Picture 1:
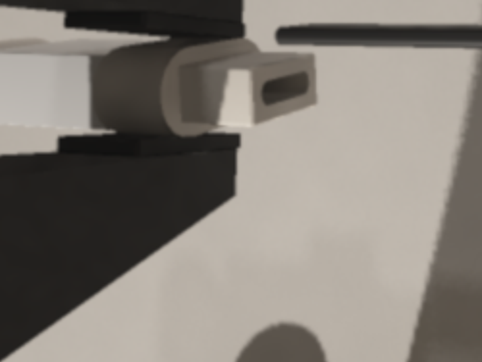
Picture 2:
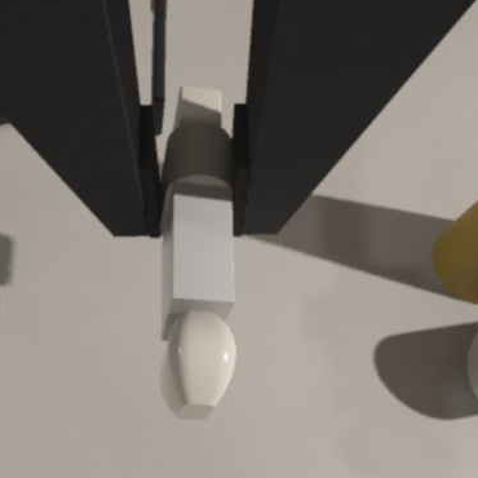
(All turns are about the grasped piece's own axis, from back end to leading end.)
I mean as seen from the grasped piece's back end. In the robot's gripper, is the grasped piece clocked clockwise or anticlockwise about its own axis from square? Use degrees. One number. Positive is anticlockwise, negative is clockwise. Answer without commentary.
-9.5
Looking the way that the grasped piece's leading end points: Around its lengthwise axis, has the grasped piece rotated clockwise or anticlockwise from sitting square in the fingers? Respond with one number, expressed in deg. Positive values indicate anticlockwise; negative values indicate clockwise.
-9.5
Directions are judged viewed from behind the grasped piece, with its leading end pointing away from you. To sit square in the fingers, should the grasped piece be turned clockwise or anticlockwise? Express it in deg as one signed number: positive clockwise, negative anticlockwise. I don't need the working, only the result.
-9.5
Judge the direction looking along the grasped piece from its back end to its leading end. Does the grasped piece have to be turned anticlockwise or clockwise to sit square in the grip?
anticlockwise
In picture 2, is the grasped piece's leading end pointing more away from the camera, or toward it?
away
